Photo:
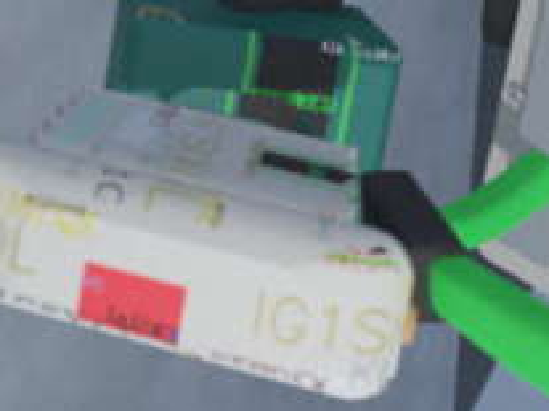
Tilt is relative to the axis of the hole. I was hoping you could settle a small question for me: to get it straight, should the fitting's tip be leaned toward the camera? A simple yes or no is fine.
Yes
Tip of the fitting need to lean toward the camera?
Yes
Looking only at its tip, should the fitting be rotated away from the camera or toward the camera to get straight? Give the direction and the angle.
Toward the camera, 12°
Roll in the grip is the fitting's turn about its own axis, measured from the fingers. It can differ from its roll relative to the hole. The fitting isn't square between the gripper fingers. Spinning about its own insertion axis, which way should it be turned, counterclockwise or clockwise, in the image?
counterclockwise
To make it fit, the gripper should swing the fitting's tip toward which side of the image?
Left
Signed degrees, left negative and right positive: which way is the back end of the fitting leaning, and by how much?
-12°
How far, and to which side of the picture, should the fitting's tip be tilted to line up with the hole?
12° to the left
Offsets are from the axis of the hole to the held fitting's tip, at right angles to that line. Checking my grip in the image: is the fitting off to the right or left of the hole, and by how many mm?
Left, 3.7 mm
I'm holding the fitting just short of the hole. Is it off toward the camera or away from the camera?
It's off toward the camera.
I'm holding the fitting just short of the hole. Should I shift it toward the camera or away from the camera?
I should shift it away from the camera.
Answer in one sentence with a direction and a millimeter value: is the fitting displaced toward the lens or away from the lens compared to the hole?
It is displaced 5.5 mm toward the lens.
